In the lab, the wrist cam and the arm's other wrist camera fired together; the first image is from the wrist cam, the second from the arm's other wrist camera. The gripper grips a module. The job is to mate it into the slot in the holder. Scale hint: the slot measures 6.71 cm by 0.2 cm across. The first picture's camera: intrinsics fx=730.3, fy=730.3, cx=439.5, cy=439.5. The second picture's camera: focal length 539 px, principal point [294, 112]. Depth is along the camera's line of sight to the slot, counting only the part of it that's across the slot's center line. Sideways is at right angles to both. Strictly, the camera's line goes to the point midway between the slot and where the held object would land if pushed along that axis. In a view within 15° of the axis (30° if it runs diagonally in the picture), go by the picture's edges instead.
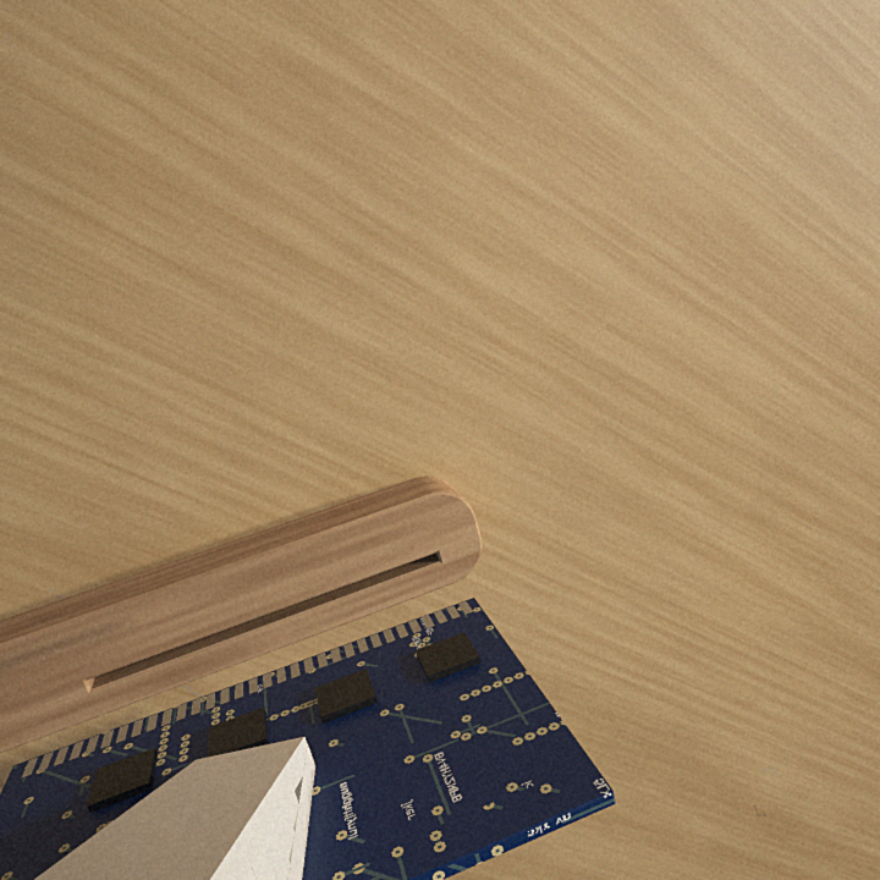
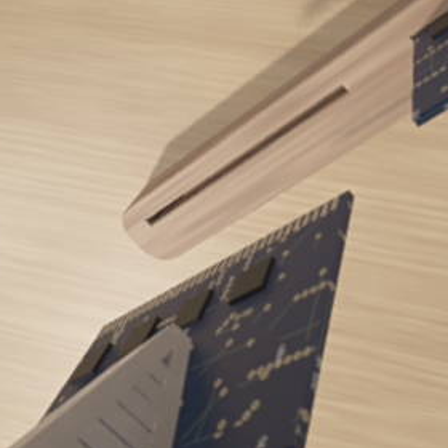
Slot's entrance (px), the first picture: [271, 619]
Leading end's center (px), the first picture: [259, 680]
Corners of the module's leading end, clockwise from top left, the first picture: [23, 761], [466, 599], [468, 608], [28, 770]
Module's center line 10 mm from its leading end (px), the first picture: [261, 720]
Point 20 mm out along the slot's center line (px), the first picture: [275, 674]
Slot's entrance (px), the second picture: [236, 162]
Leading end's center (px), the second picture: [212, 268]
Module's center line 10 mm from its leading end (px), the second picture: [193, 307]
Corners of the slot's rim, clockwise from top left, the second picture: [148, 218], [339, 87], [345, 94], [153, 223]
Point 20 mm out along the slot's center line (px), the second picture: [208, 211]
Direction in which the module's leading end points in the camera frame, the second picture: [0.21, -0.42, 0.88]
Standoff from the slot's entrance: 31.6 mm
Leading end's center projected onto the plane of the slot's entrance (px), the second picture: [256, 180]
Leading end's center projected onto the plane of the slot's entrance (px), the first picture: [255, 590]
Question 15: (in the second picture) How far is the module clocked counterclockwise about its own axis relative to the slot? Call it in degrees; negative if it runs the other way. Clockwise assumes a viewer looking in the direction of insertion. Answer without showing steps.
-1
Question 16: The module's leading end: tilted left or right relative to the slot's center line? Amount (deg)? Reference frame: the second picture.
0 degrees
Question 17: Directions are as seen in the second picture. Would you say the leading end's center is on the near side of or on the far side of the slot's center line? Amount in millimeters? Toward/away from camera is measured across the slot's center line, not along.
Far side, 1.9 mm
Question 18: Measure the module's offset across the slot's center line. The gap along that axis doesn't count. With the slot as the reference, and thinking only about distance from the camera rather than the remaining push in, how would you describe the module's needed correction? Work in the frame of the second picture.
Closer to the camera
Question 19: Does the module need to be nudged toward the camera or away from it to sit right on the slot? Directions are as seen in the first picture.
Away from it
